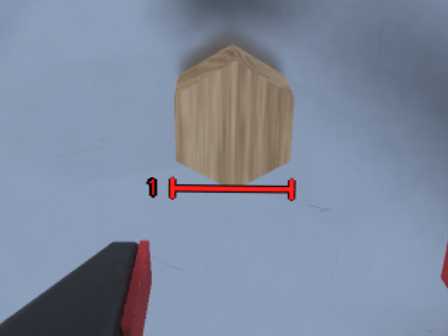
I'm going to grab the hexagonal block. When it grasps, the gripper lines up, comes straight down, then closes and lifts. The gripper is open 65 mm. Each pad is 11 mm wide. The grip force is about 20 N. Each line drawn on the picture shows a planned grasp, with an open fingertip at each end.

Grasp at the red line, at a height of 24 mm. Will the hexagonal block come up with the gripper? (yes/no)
no
